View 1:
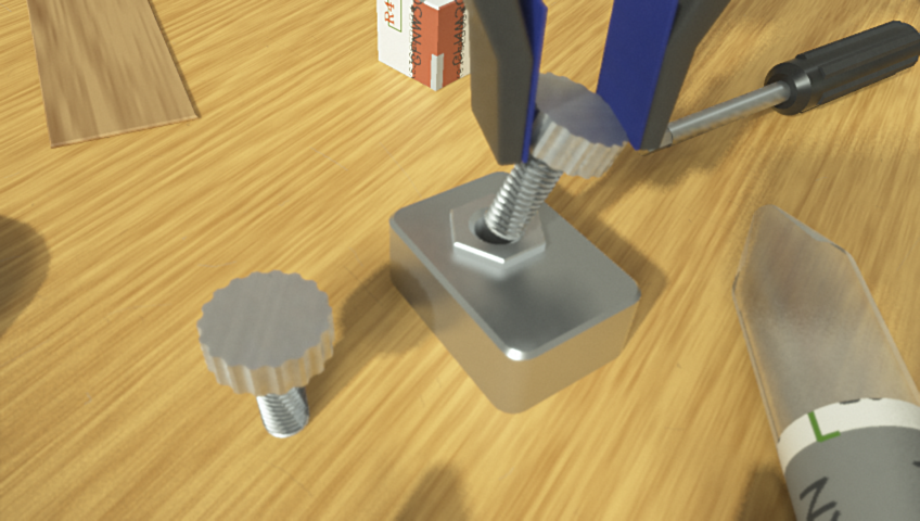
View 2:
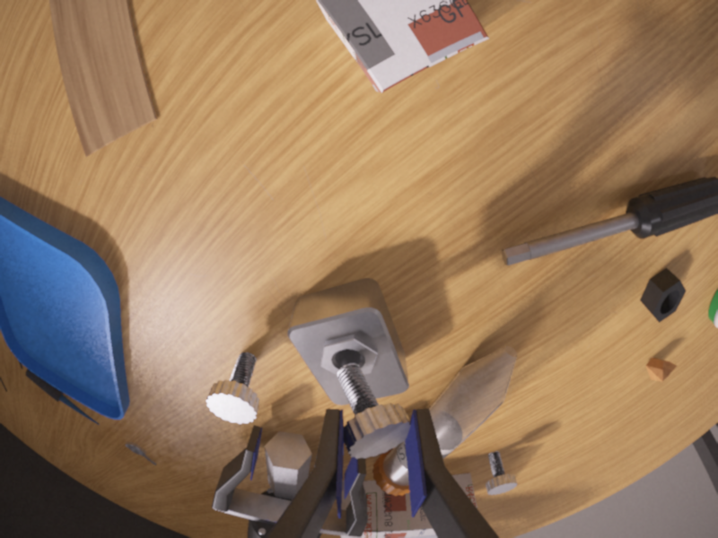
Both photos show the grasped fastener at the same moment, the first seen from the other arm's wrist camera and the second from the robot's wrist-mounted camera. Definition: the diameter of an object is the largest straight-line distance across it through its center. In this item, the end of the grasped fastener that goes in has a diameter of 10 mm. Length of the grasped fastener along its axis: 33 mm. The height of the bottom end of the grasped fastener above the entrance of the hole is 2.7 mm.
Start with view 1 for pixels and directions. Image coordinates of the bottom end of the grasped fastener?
x=502, y=224
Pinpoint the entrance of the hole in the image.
x=497, y=225
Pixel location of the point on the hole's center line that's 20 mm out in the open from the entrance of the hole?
x=505, y=155
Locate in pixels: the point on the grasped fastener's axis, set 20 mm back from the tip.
x=545, y=158
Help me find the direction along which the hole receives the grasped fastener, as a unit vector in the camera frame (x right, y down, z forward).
[-0.05, 0.71, 0.70]
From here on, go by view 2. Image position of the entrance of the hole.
x=348, y=360
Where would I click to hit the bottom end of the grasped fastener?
x=348, y=370
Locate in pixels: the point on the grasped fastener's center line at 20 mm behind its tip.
x=367, y=411
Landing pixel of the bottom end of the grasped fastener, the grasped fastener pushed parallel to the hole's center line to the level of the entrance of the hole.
x=348, y=365
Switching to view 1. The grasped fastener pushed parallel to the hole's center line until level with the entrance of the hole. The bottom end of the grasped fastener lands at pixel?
x=501, y=233
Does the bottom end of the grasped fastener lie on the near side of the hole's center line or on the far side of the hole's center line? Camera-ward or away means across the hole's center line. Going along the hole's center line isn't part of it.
near side
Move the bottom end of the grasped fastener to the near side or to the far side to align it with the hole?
far side
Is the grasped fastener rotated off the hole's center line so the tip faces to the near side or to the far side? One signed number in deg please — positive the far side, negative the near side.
-4.7
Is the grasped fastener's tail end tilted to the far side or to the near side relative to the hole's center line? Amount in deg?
4.7 degrees to the far side
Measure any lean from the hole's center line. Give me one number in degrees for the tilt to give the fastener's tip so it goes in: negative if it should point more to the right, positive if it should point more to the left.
-21.2°
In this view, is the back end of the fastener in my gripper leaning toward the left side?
No
